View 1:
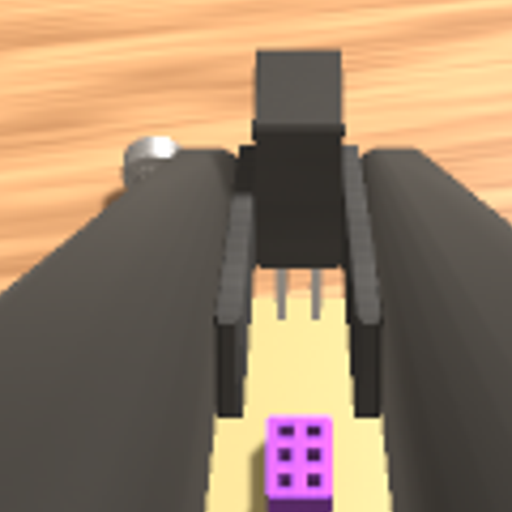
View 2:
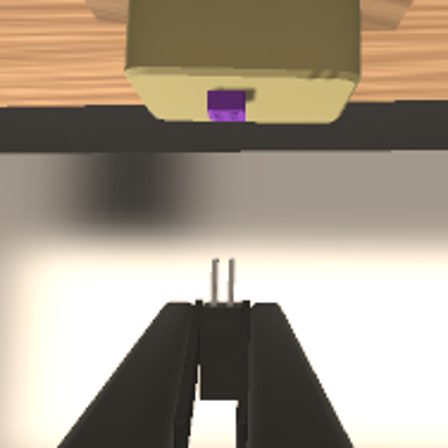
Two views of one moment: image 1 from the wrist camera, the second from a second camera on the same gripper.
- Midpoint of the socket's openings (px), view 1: (299,455)
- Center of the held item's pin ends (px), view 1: (298,290)
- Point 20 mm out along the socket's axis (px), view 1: (299,359)
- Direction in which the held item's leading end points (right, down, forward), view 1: [0.00, 0.71, 0.70]
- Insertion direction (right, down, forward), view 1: [0.00, 0.68, 0.74]
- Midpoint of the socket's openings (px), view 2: (226,116)
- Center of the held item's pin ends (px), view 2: (223,259)
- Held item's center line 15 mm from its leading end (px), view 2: (221,331)
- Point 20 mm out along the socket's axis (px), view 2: (224,206)
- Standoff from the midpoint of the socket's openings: 3.1 cm
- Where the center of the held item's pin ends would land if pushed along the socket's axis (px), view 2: (227,116)
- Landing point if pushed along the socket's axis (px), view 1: (298,450)
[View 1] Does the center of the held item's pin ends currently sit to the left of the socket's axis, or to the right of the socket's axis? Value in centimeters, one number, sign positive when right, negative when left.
0.0
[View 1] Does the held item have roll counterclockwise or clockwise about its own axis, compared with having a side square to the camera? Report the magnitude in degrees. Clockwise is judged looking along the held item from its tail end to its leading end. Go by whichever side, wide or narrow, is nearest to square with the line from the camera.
0.0°
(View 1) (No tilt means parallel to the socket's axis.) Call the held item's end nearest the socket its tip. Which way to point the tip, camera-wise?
Away from the camera.
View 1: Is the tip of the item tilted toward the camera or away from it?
toward
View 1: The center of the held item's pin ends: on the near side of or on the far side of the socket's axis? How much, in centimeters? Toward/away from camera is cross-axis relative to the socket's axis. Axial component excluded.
Far side, 0.1 cm
